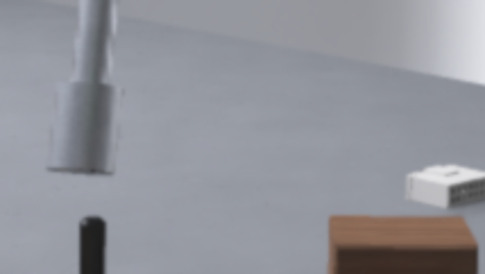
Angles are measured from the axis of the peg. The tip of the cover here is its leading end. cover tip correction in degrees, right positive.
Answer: 6
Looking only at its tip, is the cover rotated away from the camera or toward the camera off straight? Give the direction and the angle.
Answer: Toward the camera, 16°
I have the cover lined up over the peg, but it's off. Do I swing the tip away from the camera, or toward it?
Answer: Away from the camera.
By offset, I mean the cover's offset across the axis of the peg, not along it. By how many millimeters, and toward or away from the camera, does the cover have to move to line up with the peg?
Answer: 2.9 mm toward the camera.
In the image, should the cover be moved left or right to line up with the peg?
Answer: Right
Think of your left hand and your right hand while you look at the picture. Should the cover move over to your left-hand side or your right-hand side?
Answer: It should move over to the right-hand side.
